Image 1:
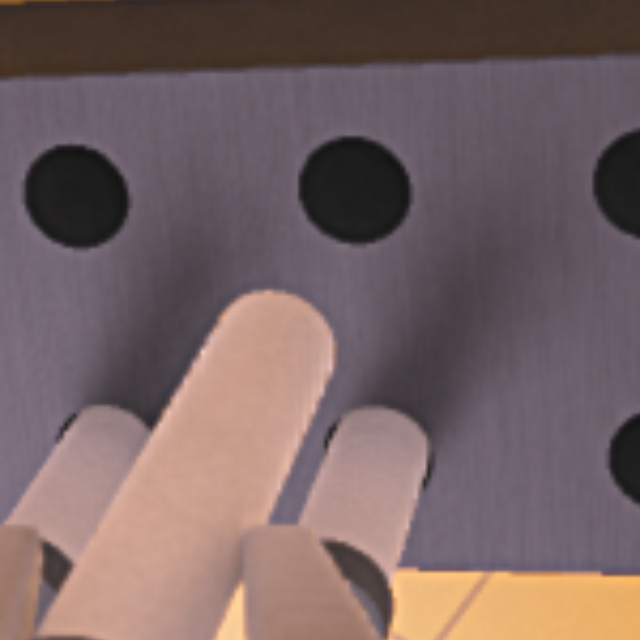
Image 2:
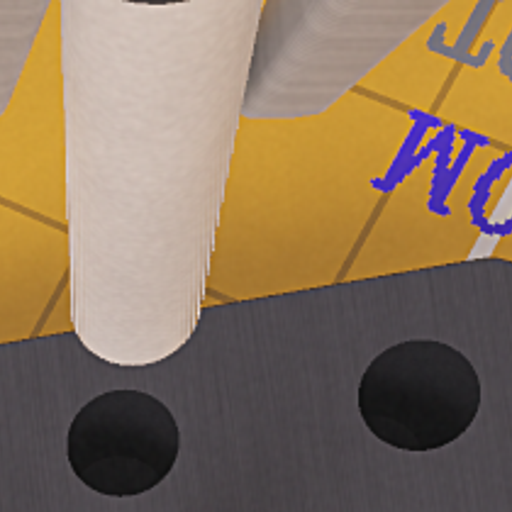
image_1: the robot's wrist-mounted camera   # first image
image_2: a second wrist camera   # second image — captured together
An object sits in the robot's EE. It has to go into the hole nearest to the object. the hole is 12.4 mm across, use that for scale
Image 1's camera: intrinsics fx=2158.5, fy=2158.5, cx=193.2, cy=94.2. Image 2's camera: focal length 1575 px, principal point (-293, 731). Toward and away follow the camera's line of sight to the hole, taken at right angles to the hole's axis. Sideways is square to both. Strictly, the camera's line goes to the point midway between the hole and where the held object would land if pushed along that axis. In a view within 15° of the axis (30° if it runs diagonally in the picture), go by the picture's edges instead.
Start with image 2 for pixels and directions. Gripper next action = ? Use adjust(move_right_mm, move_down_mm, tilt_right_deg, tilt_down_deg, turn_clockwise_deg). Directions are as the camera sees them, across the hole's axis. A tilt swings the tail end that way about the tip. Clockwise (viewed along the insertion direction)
adjust(-0.2, 0.5, 0, 0, 0)

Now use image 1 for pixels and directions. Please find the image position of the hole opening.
(354, 190)

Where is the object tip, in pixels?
(276, 344)

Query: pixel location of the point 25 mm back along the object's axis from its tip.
(212, 469)

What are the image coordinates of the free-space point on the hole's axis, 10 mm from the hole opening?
(338, 222)

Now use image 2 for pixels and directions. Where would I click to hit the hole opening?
(122, 443)

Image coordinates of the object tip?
(135, 306)

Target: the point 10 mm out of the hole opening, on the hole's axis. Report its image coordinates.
(124, 418)

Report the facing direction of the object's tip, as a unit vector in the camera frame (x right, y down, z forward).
[0.23, 0.08, 0.97]

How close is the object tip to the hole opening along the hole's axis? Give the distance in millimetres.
43.4 mm

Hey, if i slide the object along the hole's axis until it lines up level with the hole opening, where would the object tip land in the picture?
(124, 438)

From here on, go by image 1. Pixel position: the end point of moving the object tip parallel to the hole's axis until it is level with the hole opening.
(356, 186)
